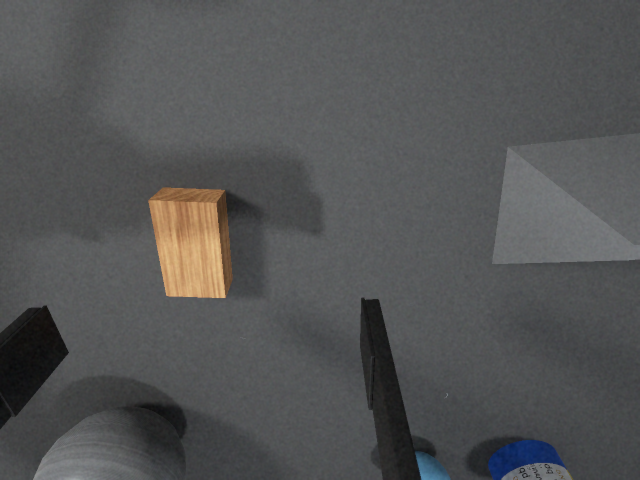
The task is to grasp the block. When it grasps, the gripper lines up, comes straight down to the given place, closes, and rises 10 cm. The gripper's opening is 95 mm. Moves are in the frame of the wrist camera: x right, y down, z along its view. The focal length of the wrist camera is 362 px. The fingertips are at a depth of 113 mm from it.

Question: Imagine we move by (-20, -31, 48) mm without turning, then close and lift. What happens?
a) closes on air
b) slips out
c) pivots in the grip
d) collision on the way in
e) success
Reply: e

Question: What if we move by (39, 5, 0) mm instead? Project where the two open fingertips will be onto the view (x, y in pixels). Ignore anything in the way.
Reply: (183, 346) and (486, 339)

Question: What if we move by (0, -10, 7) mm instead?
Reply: (74, 294) and (358, 287)

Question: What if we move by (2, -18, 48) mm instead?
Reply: (141, 263) and (353, 257)

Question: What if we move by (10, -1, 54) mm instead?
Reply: (165, 298) and (369, 293)
